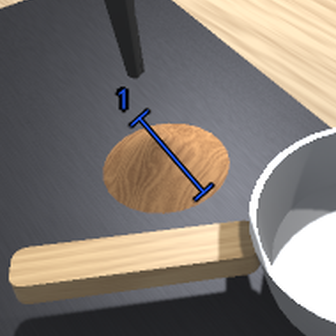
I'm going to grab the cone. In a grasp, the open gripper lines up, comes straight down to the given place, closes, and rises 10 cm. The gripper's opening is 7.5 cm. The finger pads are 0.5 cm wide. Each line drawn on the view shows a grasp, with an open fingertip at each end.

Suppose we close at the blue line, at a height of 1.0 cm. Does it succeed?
No.
